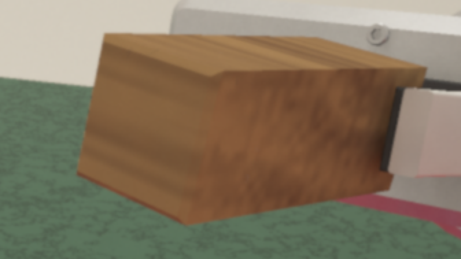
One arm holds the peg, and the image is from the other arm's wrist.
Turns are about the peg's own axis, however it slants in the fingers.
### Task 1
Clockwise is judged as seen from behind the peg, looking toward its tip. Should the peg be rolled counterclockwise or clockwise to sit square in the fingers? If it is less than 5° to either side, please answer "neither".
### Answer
Clockwise

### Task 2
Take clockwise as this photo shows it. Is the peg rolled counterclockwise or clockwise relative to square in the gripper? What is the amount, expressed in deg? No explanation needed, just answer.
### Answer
Clockwise, 7°

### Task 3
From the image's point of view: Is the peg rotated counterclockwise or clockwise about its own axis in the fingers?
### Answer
Clockwise

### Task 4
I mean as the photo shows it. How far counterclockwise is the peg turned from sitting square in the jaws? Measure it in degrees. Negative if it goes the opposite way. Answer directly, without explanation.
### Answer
-7
